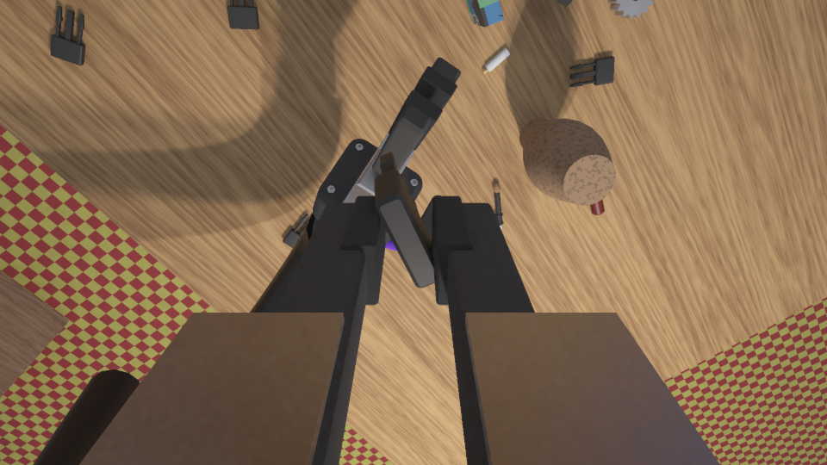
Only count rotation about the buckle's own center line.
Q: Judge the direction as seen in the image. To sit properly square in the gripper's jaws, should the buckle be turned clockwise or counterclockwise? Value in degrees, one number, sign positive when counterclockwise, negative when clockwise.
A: -23
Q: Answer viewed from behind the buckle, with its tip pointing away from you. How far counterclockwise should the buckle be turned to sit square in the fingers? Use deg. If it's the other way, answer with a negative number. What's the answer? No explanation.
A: -23
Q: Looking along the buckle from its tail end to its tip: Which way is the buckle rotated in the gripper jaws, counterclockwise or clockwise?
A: counterclockwise
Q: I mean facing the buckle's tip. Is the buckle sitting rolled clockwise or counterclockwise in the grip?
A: clockwise
